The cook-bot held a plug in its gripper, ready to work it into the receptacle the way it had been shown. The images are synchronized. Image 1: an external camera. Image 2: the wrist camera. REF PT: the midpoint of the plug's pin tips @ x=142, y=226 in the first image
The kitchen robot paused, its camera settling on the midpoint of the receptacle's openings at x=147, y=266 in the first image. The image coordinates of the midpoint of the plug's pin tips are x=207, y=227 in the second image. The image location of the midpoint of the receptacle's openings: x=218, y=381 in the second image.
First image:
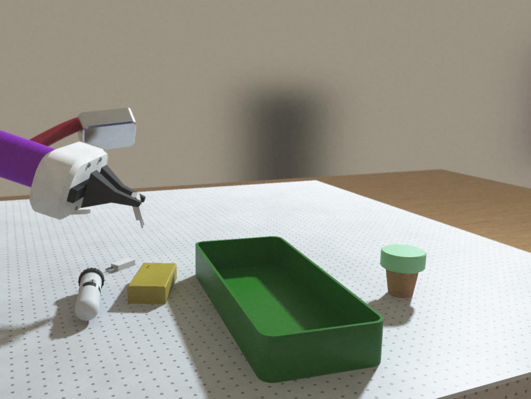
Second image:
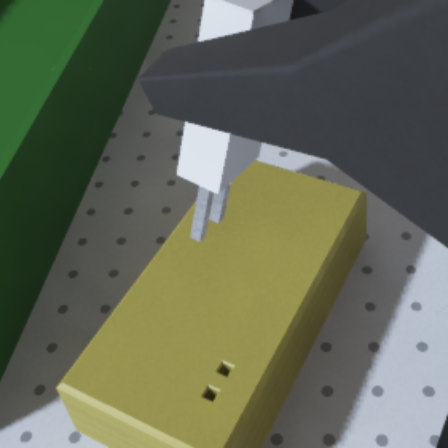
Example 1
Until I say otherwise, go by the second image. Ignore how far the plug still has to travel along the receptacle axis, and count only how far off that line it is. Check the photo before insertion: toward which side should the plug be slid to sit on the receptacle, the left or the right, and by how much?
The left, 2.9 mm

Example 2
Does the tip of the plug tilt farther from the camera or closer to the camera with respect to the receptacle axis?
closer

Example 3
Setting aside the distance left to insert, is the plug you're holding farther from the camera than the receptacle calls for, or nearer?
Nearer

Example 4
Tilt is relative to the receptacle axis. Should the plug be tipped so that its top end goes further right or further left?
left
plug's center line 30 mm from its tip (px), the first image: x=135, y=198
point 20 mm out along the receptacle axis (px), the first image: x=147, y=246
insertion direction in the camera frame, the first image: [-0.02, 0.98, 0.21]
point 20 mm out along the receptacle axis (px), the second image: x=203, y=311
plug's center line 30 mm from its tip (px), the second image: x=246, y=25
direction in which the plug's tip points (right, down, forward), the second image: [-0.18, 0.86, 0.47]
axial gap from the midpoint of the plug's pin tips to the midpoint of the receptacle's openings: 40.8 mm
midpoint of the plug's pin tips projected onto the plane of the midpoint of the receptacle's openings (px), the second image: x=236, y=386
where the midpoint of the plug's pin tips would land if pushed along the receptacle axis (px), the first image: x=144, y=266

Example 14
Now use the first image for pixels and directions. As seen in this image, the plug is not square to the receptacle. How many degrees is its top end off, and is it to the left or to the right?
12 degrees, to the left

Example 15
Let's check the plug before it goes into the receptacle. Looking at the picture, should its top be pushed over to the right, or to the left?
Right
